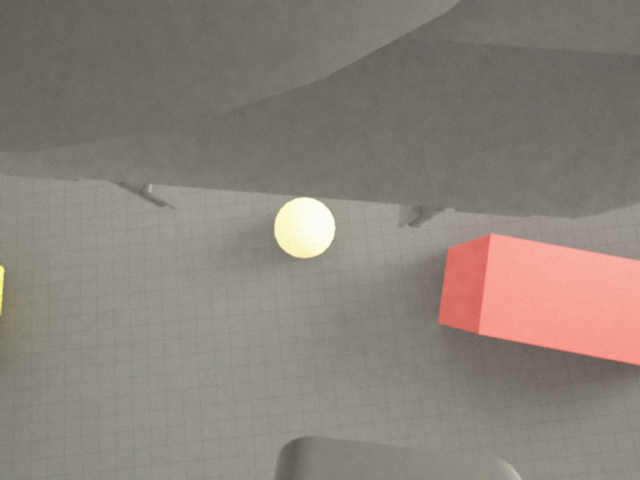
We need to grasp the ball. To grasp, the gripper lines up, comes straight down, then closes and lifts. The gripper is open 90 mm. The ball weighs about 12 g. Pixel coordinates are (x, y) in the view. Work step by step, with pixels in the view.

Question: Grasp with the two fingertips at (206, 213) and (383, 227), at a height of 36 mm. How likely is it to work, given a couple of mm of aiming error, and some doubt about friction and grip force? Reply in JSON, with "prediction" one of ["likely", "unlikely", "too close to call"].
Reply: Way in: clear.
Between the pads: nothing. They close 3 mm short of it.
Answer: {"prediction": "unlikely"}
